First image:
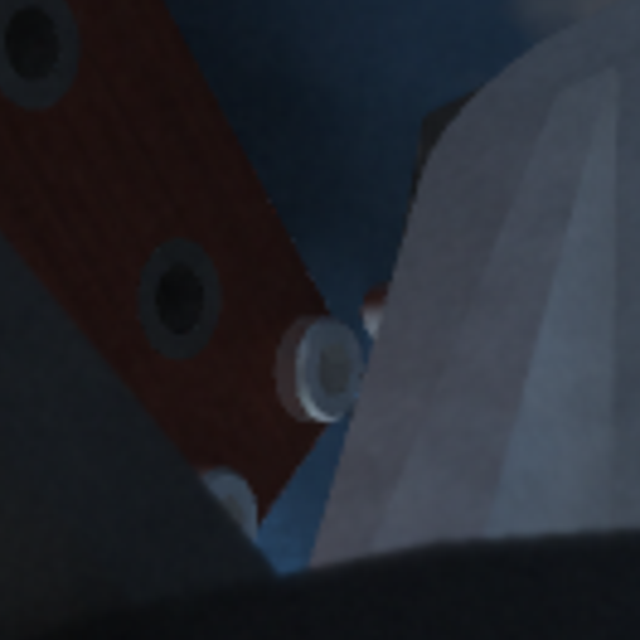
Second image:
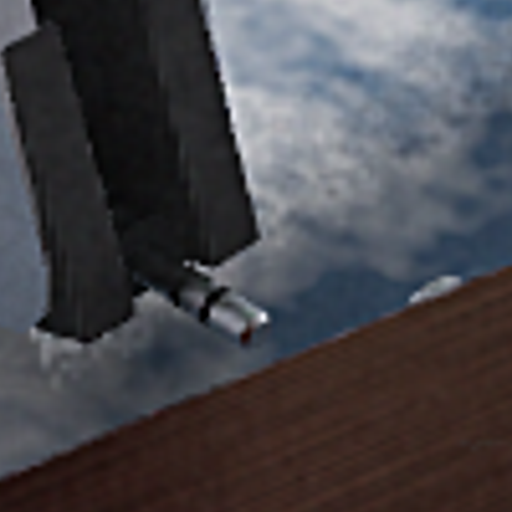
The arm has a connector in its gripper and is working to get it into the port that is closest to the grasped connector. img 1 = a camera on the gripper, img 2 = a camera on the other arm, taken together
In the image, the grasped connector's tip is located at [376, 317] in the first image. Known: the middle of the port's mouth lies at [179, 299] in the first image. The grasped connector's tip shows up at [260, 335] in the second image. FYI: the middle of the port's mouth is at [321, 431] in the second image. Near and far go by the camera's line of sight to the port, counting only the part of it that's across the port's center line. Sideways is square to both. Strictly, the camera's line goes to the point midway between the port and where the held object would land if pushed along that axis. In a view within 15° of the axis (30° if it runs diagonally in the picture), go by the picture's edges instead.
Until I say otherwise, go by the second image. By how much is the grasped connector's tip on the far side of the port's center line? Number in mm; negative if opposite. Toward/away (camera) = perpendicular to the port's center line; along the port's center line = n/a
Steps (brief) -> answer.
The second image: tip at [260, 335], port at [321, 431]
The first image: tip at [376, 317], port at [179, 299]
Let g be the gap along the axis, d the offset away from the second image's camera, and s the offset to the right in the second image
s ≈ 1.4 mm
In the second image it looks 9.0 mm out along the axis: 0.85 g - 0.52 d = 9.0
In the first image it looks 10.5 mm out along the axis: 0.75 g + 0.65 d + 0.11 s = 10.5
Solving: g = 11.9 mm, d = 2.2 mm
=> 2.2
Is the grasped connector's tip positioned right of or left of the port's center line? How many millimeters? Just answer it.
right, 1.4 mm
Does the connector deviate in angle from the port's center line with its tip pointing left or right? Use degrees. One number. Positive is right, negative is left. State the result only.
13
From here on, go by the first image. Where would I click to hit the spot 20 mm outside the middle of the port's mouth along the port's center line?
[476, 298]
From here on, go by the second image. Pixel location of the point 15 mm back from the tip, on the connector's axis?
[132, 252]
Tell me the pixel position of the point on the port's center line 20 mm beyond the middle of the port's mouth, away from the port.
[183, 273]
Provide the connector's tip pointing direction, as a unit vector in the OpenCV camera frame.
[0.65, 0.47, -0.60]
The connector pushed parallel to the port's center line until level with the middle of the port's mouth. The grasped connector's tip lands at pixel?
[343, 430]
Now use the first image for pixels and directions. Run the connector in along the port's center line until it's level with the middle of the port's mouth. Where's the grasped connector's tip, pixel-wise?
[206, 316]
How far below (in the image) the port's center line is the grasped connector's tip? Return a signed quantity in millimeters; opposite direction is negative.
1.0
